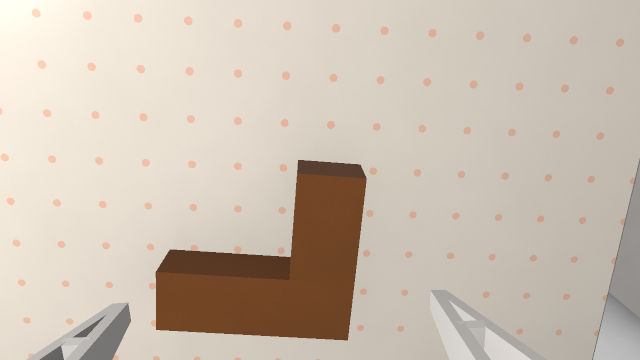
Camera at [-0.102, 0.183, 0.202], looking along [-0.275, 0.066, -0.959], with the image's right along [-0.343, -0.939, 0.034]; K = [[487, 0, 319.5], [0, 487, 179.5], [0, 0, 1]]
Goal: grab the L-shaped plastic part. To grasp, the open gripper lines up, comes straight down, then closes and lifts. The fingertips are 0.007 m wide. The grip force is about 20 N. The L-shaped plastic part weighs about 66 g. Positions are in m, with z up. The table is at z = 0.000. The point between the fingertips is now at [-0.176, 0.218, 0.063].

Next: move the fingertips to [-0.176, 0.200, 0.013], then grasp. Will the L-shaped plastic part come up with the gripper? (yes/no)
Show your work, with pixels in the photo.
Open fingertips: [210, 231] and [441, 222]
Their height above the table: 0.013 m
Way in: clear.
The fingers overlap it by 0.009 m from their tips.
Width at the pads: 0.027 m
Once gripped, the pads press on it about 5° from head-on.
Weight: about 66 g
Center of mass: [281, 268], 0.027 m horizontally from the middle of where it's gripped
The pads can hold that.
Answer: yes

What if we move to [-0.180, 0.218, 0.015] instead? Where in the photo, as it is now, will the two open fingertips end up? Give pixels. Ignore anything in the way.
[173, 257] and [404, 248]

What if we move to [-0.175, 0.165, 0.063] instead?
[284, 253] and [590, 241]
